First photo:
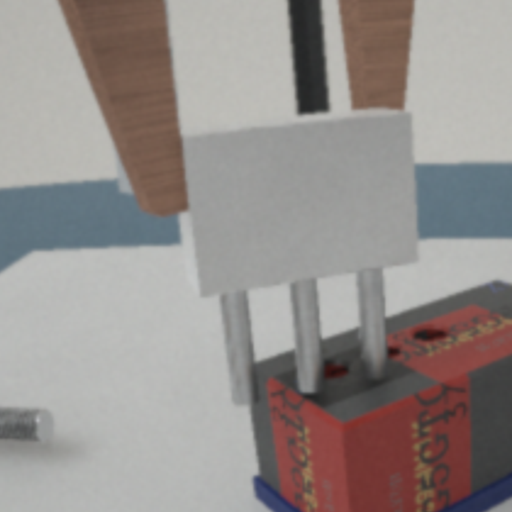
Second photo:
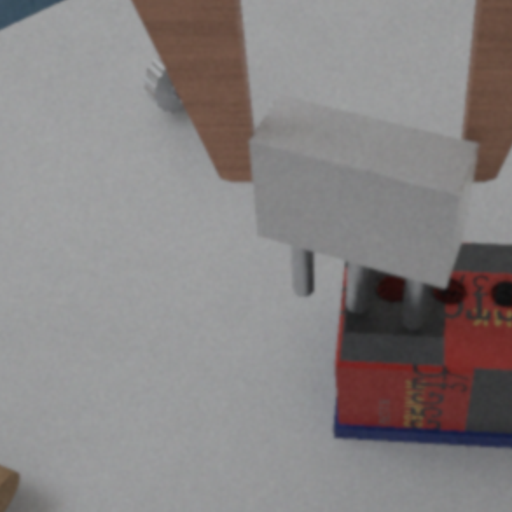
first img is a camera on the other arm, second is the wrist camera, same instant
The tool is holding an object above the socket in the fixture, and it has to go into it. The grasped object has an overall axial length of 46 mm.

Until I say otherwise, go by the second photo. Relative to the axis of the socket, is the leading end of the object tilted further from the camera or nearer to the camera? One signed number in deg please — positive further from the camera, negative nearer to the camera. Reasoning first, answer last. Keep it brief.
Leading end at [357, 303]
30 mm back along its center line: [361, 206]
If it were straight, that would be at [354, 212]
The difference has a component of 6.1 px further from the camera
At about 4.2 px/mm, that's 6.1 / 4.2 = 1.5 mm
Its tail end leans asin(1.5 / 30) = 3° that way, so its leading end points nearer to the camera
Final answer: -3

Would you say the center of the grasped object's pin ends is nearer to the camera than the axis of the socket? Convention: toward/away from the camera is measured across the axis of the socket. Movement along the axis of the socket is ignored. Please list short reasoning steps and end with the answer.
The second photo: leading end at [357, 303], socket at [450, 289]
The first photo: leading end at [312, 387], socket at [381, 349]
Let g be the gap along the axis, d the offset away from the second photo's camera, and s the offset to the right in the second photo
s ≈ -19.3 mm
In the second photo it looks -5.1 mm out along the axis: 0.57 g + 0.82 d + 0.07 s = -5.1
In the first photo it looks -5.7 mm out along the axis: 0.91 g + 0.33 d + 0.24 s = -5.7
Solving: g = 0.6 mm, d = -5.0 mm
Final answer: Yes

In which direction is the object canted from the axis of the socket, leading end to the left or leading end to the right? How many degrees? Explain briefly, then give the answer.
Leading end at [357, 303]
30 mm back along its center line: [361, 206]
If it were straight, that would be at [354, 212]
The difference has a component of 7.3 px to the right
At about 5.45 px/mm, that's 7.3 / 5.45 = 1.3 mm
Its tail end leans asin(1.3 / 30) = 2° that way, so its leading end points to the left
Final answer: 2 deg left

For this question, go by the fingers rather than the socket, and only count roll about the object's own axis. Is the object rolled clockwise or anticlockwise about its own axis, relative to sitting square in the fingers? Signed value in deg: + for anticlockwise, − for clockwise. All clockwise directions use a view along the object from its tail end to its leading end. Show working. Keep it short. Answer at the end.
Across its leading end, its midline runs from [294, 285] to [422, 322]
Square in the fingers, that would run from [289, 302] to [425, 305]
So it's rolled about 19° clockwise
Final answer: -19

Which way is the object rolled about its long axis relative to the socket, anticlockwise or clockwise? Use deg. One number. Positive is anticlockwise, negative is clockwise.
-15

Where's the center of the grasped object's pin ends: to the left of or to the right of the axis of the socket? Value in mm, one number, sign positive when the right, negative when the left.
-19.3

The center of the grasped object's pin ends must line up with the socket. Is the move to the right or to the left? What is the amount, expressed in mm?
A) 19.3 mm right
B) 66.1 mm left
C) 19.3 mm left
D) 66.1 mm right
A
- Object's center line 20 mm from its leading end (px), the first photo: [302, 277]
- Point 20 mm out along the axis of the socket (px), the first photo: [375, 250]
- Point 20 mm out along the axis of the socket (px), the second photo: [456, 230]
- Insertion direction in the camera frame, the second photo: [0.02, 0.63, 0.77]
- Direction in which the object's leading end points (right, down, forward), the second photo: [-0.03, 0.67, 0.74]
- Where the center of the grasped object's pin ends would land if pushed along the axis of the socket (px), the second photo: [357, 305]
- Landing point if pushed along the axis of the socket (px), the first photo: [312, 390]

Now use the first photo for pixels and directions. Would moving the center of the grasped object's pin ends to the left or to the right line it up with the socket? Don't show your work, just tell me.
Right

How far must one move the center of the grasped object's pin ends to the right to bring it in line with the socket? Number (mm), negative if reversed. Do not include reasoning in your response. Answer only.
13.3
